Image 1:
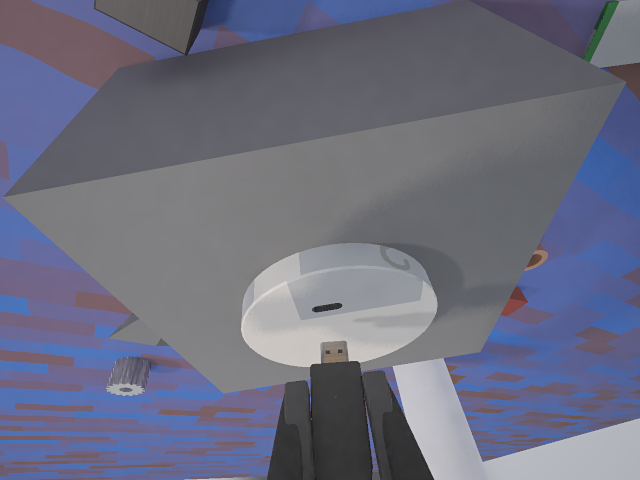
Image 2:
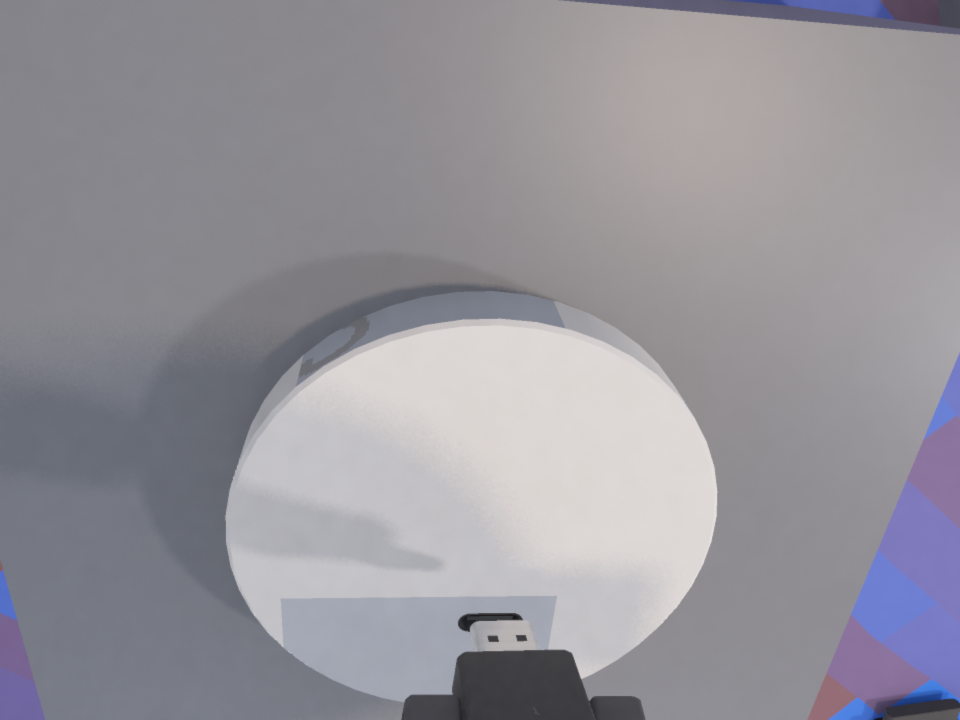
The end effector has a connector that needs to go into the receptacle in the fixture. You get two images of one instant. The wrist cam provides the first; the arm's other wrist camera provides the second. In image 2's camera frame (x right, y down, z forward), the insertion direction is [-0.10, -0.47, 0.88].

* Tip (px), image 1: (333,342)
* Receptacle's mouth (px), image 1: (327,307)
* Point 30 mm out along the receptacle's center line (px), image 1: (342,415)
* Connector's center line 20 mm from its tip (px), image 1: (338,415)
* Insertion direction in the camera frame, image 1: [-0.10, -0.72, 0.68]
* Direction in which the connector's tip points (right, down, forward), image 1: [-0.04, -0.76, 0.64]
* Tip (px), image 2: (501,626)
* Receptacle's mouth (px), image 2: (490,622)
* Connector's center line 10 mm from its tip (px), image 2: (516,688)
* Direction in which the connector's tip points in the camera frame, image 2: [-0.16, -0.43, 0.89]
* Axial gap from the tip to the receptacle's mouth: 8 mm
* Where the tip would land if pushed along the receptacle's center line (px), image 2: (494,583)
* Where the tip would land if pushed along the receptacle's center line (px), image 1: (330,319)
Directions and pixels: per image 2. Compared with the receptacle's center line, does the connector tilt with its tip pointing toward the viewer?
No
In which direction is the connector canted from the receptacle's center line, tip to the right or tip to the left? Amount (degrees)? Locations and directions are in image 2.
4° left
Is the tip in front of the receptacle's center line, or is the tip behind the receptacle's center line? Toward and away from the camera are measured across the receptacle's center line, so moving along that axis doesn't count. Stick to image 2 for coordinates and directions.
In front
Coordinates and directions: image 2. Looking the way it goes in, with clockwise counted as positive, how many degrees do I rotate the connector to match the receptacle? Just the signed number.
-4
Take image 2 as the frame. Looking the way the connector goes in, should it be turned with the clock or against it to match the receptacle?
Against it
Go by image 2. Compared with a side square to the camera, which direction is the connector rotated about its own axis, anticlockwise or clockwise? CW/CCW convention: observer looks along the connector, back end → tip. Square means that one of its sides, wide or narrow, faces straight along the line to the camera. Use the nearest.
Clockwise
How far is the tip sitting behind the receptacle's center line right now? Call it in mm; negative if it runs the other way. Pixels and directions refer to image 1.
7
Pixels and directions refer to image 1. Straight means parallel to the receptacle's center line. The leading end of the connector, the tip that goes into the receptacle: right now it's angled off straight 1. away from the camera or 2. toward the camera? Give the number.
2
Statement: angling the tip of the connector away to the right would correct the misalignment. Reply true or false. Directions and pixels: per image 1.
false
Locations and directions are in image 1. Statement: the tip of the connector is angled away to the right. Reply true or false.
true
